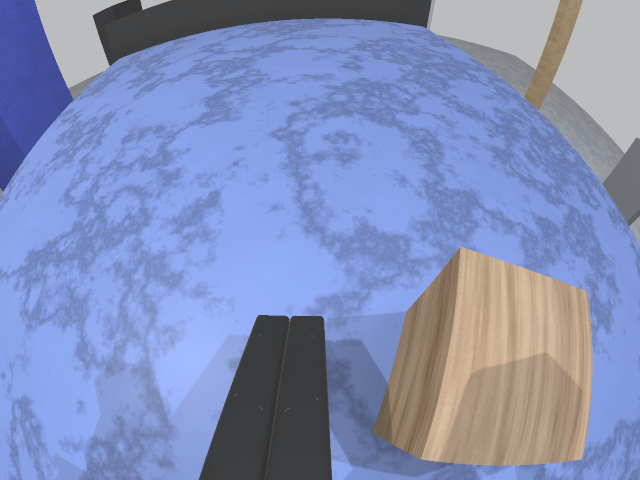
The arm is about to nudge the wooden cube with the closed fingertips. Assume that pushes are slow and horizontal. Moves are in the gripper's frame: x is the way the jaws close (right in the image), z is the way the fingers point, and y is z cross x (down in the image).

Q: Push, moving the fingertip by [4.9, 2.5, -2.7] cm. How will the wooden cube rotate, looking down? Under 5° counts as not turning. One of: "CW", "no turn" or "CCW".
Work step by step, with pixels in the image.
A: The push goes from [290, 330] to [426, 419].
In the image, it goes mostly right.
The center of mass is at [483, 376]. Projected to the push's height, it's at [477, 377].
The push's line passes below the center of mass.
Pushing right, below the center of mass, turns it counterclockwise.
Answer: CCW
